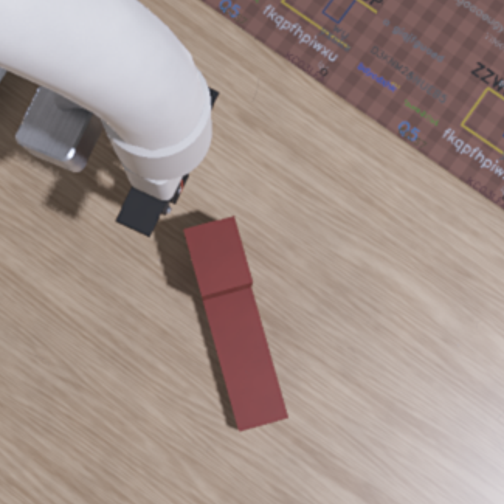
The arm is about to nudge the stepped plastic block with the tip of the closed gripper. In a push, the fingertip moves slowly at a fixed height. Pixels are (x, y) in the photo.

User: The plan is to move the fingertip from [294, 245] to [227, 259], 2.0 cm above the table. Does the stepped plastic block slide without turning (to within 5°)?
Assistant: No.
